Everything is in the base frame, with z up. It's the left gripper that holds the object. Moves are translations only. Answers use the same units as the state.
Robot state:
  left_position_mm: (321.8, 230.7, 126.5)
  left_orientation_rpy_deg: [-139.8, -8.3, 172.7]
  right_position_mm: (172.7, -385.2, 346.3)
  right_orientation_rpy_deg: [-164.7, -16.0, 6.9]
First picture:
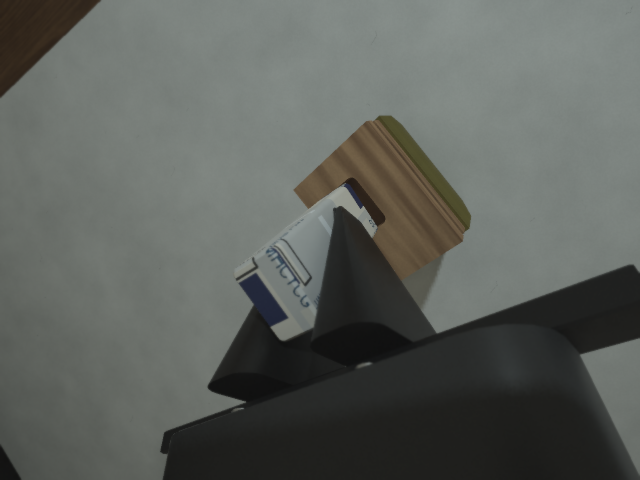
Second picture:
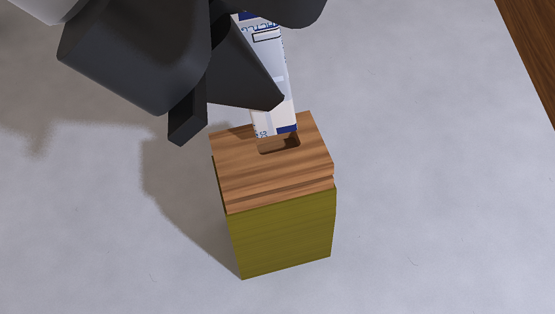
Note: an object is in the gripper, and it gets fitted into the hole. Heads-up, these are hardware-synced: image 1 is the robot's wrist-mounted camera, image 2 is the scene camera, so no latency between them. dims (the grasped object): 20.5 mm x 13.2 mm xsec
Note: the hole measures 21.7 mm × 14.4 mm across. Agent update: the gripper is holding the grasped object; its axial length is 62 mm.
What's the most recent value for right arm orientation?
[-164.7, -16.0, 6.9]
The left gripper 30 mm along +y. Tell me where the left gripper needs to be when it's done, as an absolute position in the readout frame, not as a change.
(321.8, 260.7, 126.5)
